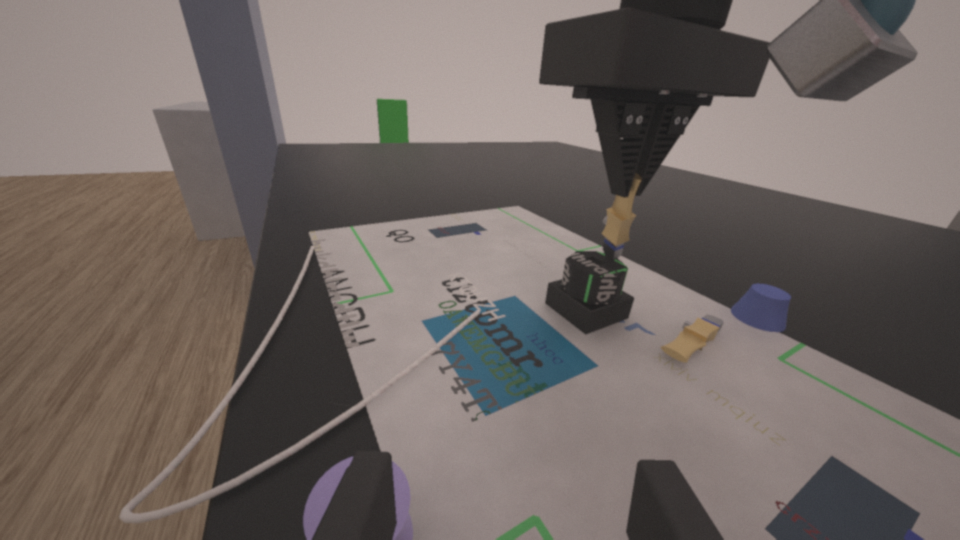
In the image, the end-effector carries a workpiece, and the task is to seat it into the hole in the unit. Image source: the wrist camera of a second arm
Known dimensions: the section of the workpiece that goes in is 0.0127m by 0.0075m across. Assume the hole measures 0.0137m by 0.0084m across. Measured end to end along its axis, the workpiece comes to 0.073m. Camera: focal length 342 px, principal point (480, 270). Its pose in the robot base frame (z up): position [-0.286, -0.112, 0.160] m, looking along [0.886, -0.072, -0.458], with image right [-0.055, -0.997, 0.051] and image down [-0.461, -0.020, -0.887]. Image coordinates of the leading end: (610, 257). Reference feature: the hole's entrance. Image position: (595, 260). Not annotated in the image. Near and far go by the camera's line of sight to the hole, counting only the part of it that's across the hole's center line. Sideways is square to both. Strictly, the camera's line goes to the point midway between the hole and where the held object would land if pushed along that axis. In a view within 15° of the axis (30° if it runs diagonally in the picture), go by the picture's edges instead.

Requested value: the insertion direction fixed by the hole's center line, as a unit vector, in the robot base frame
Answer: [0.00, 0.00, -1.00]
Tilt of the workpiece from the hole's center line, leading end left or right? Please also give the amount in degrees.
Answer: 1° right
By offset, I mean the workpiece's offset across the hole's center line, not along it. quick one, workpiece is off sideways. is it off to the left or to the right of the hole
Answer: to the right
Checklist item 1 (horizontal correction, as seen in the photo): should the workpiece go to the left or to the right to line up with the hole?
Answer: Left
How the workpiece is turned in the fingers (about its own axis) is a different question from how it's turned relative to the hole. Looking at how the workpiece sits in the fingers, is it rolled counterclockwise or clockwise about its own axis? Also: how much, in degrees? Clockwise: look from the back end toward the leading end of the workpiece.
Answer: 5° clockwise
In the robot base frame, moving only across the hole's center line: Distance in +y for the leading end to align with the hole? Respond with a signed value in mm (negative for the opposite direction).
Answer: 11
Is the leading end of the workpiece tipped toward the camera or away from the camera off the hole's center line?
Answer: away
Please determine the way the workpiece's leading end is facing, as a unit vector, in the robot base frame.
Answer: [0.29, -0.16, -0.94]
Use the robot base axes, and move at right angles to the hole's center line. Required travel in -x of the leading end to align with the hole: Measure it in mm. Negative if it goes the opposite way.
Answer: -2
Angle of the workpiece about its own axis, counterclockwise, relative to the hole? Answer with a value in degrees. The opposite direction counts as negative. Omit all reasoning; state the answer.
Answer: -6
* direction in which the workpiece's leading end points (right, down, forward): [0.09, 0.71, 0.70]
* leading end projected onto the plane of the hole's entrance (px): (609, 261)
